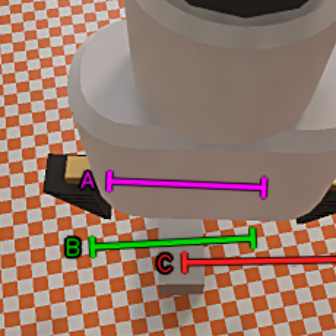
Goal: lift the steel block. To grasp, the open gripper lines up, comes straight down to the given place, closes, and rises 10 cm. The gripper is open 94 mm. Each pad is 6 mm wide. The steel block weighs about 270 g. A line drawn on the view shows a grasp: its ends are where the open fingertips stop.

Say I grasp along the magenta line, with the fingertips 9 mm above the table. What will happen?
The fingers miss it, and close on air.
